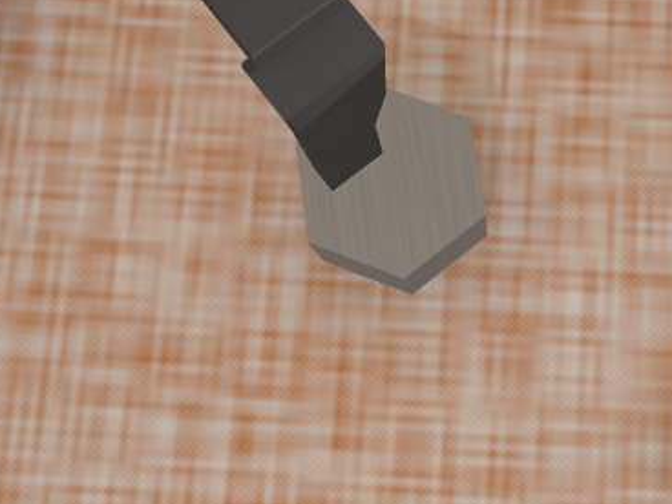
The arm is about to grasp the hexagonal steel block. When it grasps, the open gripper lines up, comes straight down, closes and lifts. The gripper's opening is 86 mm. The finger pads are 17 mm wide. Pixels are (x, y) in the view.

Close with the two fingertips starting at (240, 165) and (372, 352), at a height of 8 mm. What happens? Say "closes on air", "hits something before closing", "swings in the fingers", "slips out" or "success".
slips out
